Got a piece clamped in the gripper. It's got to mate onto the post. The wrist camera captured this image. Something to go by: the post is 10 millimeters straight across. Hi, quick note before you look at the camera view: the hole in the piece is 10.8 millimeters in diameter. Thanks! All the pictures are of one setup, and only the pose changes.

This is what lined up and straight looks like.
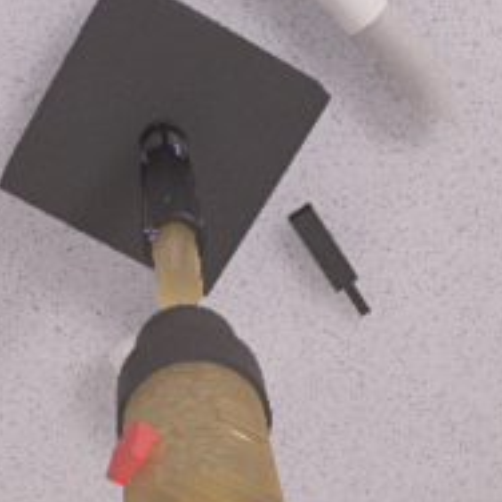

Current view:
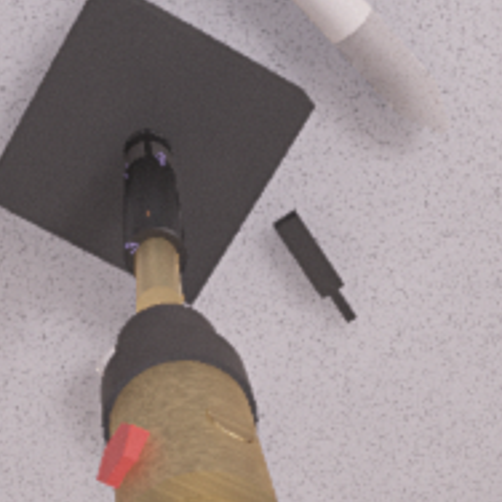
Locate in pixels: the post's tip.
[160, 308]
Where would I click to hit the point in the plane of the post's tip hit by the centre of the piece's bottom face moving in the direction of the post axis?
[162, 290]
